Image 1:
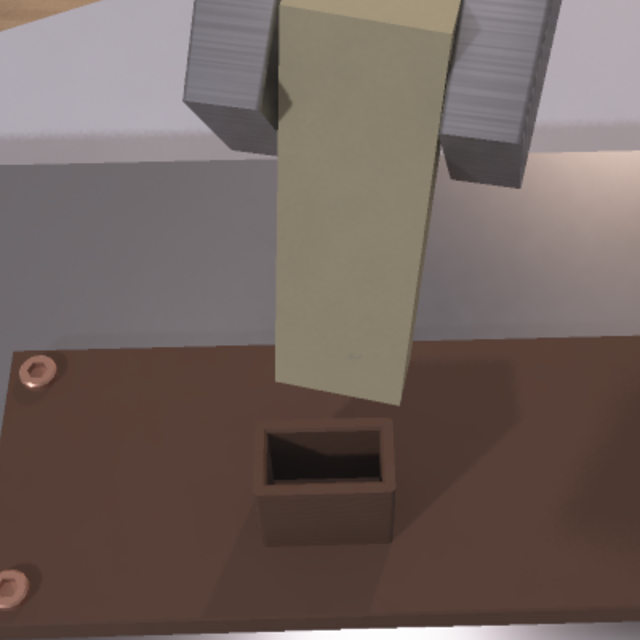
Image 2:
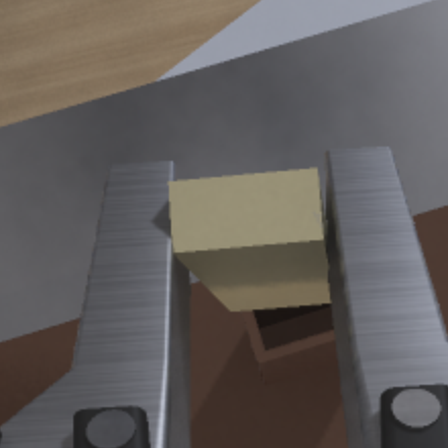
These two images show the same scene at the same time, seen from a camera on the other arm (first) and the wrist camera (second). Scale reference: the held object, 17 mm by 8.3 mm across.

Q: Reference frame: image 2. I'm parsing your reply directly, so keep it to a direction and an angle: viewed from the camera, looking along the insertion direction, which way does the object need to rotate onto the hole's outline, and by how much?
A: counterclockwise 13°
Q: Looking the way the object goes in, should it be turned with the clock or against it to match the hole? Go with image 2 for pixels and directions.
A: Against it
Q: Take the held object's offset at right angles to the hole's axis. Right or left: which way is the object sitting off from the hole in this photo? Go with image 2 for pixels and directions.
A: left
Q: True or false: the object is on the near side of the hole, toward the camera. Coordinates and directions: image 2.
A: True
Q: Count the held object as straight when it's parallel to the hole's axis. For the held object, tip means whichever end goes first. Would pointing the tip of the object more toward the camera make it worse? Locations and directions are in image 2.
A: No
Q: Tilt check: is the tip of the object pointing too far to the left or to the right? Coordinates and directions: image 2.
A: right
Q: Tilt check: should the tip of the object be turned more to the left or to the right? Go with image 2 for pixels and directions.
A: left
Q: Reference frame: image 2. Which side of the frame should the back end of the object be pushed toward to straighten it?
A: Right
